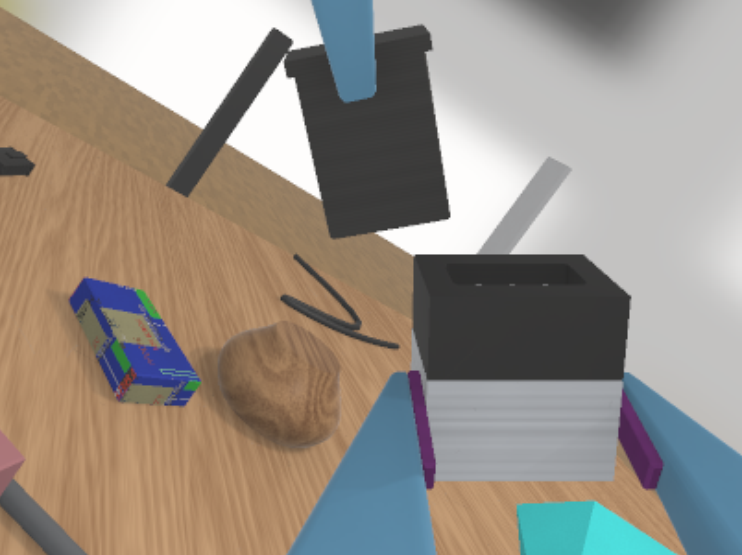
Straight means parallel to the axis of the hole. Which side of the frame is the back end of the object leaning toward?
Left

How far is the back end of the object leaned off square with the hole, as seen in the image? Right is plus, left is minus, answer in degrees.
-10°

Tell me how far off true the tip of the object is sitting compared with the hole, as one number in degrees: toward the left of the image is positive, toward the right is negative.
-10°

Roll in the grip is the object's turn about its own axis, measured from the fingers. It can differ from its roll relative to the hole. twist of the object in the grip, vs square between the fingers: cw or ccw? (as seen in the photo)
cw

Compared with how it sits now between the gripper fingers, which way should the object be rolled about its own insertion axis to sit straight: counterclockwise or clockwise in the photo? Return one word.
counterclockwise

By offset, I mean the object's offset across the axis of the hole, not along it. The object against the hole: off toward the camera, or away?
away

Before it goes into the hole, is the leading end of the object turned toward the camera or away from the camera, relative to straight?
away

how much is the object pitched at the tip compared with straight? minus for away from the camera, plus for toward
-10°

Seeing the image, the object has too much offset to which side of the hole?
The left
